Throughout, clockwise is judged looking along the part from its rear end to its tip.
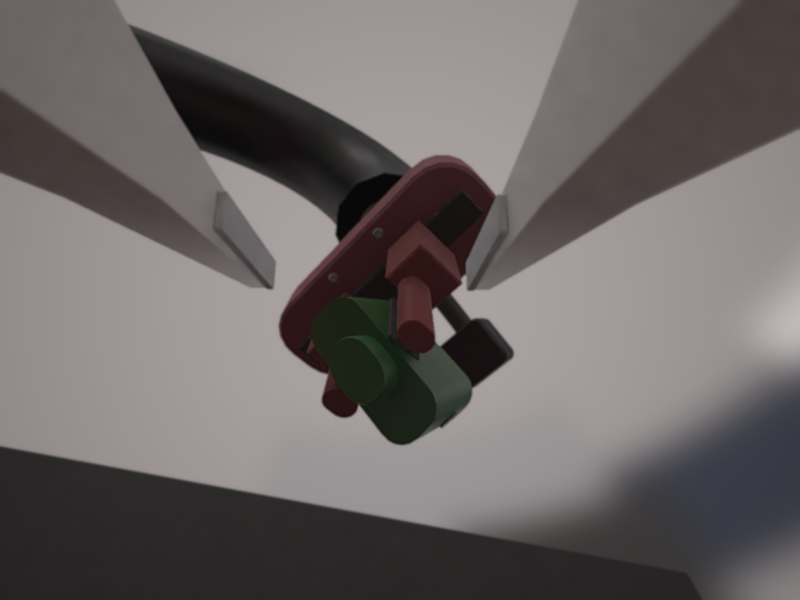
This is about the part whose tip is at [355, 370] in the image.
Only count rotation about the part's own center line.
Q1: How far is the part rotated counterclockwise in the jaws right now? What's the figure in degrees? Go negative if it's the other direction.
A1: -6
